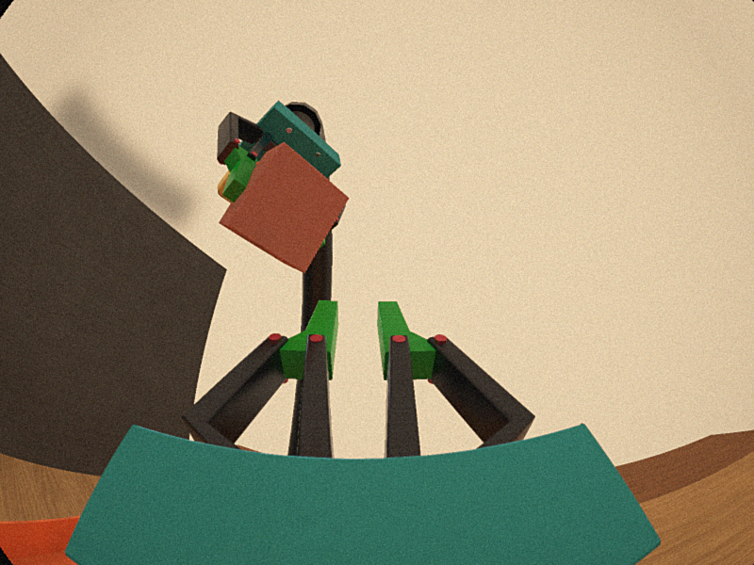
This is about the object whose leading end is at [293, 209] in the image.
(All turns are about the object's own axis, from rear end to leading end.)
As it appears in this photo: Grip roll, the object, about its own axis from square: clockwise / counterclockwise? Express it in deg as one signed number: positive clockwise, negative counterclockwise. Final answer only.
0
